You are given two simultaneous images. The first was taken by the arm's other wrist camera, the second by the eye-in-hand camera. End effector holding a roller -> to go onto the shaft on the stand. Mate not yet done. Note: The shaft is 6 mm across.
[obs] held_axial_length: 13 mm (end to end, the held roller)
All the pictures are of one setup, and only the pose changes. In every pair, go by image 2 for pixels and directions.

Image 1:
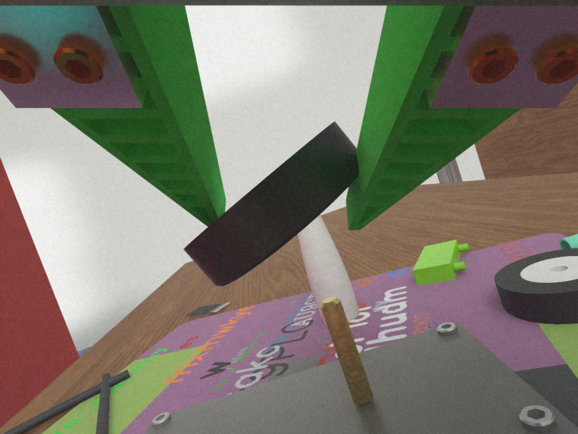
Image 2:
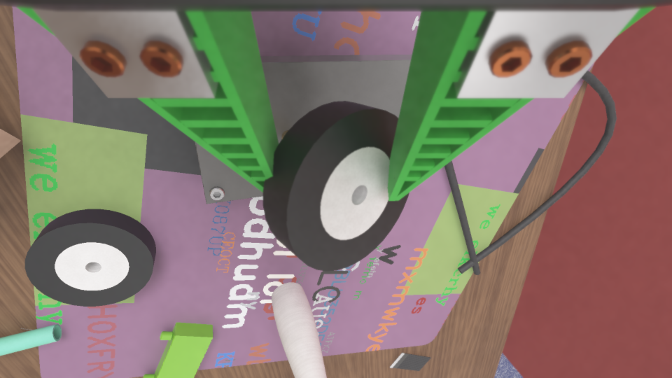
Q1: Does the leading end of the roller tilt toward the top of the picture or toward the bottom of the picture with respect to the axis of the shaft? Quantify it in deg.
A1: Down, 2°

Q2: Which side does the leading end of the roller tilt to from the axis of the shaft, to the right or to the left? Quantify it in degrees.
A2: Left, 21°
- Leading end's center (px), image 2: [331, 180]
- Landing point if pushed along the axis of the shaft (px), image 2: [311, 151]

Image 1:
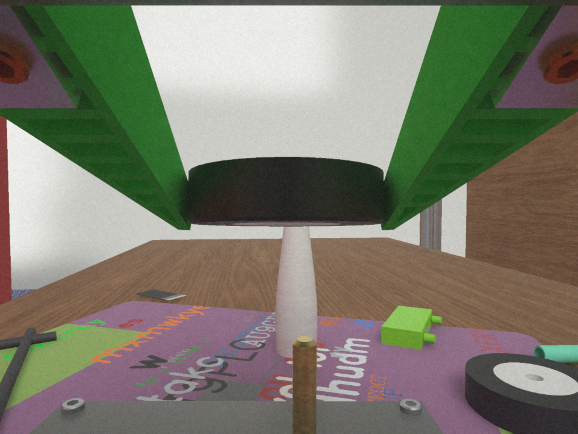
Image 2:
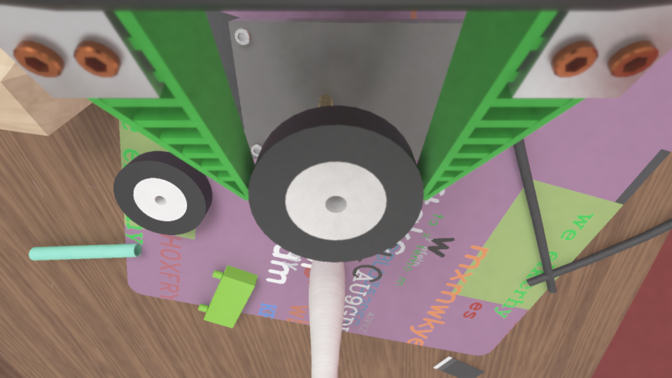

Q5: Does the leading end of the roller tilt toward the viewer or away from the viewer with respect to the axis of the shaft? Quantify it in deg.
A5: Toward, 5°

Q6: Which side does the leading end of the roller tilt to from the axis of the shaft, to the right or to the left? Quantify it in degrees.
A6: 0°
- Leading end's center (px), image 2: [335, 178]
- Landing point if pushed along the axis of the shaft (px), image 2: [335, 143]

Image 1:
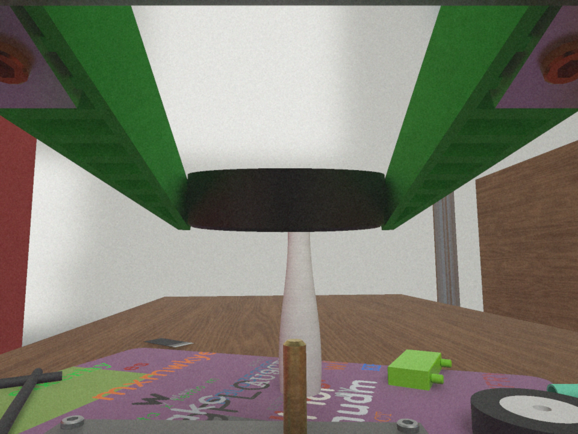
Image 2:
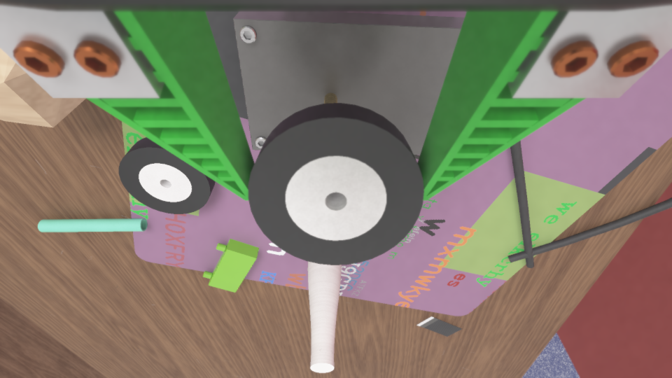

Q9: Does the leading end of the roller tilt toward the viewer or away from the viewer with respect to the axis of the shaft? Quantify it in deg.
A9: Away, 9°

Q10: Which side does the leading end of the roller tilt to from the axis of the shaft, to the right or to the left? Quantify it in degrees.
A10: 0°
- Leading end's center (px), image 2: [336, 179]
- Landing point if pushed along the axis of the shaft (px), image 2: [335, 131]
